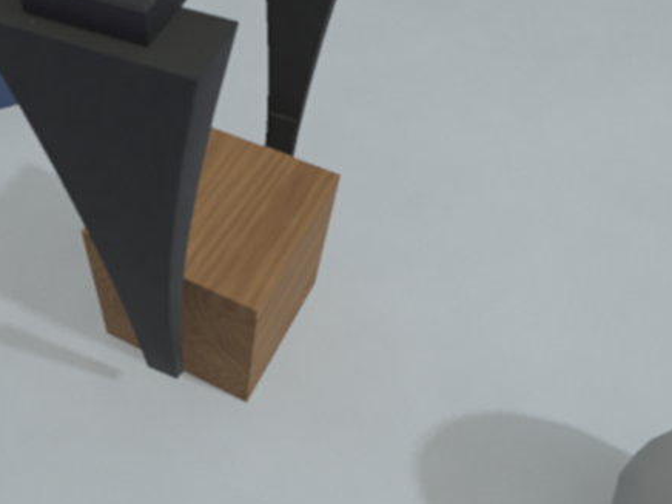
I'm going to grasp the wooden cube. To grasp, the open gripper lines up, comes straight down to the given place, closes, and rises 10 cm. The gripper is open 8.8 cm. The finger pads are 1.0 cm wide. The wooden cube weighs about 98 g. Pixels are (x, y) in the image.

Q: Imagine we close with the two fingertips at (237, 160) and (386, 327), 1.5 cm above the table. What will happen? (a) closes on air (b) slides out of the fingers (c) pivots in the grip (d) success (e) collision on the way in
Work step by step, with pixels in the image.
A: Way in: clear.
The fingers overlap it by 4.0 cm from their tips.
They meet a corner or a slope.
That's too steep for friction to hold.
Answer: b
